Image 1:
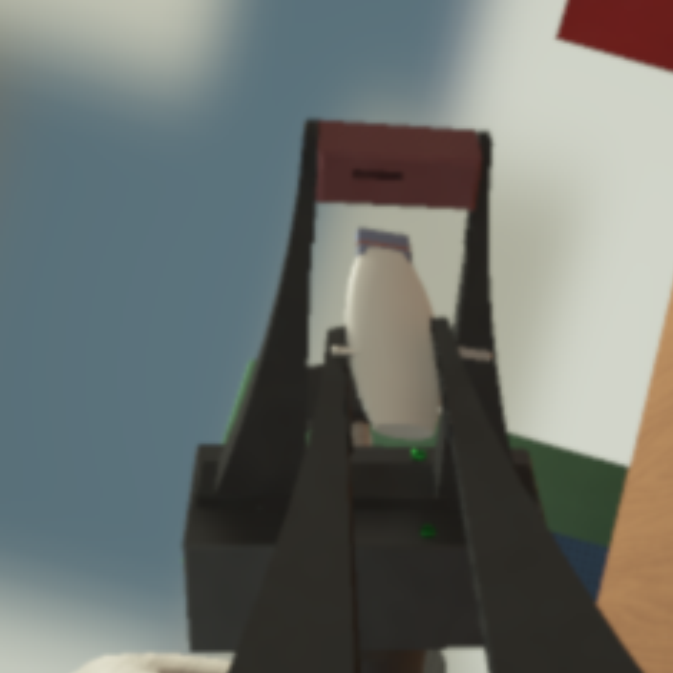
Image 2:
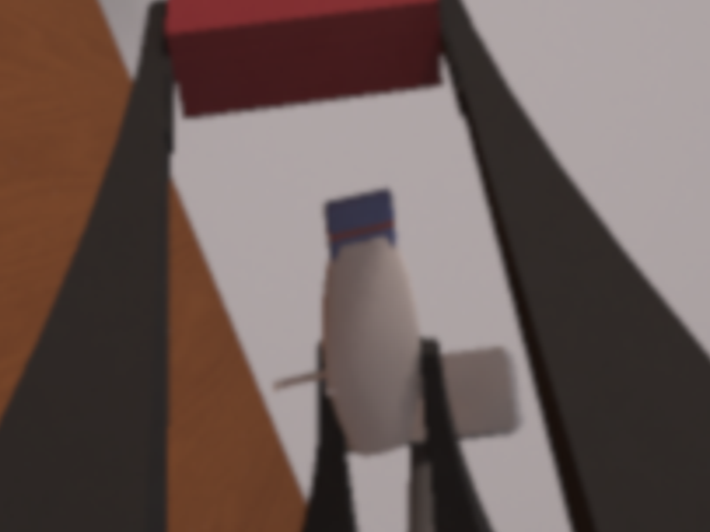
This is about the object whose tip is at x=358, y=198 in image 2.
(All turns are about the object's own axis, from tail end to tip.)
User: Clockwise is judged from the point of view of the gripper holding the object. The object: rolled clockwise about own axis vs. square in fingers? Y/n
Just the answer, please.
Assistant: Yes
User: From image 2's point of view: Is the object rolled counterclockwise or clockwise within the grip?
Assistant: Counterclockwise
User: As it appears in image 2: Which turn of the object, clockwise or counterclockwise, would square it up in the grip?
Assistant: Clockwise
